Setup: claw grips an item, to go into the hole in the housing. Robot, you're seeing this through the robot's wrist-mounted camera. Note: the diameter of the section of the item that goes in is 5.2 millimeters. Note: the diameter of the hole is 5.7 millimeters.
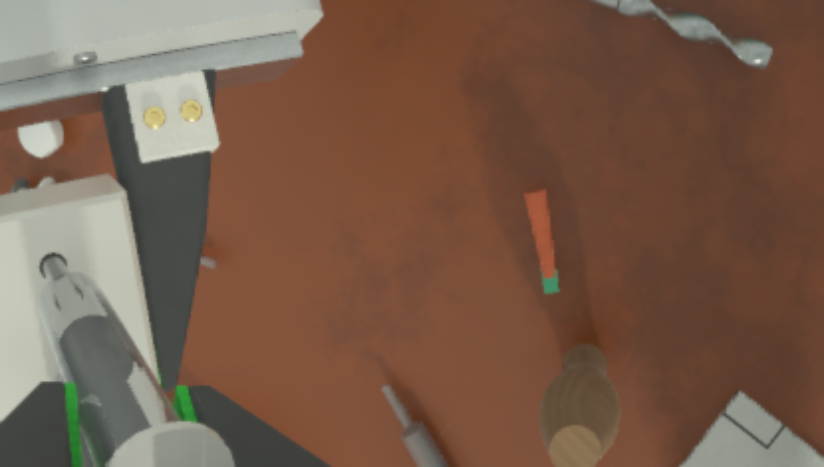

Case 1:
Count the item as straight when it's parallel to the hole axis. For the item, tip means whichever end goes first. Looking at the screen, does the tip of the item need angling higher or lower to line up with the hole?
Lower
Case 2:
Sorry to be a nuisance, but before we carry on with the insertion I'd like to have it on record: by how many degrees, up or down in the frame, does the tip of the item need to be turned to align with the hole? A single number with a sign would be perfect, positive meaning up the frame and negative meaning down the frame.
-5°
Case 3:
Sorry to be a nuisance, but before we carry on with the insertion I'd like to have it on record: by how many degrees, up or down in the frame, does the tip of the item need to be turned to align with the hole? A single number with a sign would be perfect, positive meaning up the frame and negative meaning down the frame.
-5°
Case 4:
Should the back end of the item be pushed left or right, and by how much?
Left, 6°
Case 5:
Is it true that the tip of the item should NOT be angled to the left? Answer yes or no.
yes
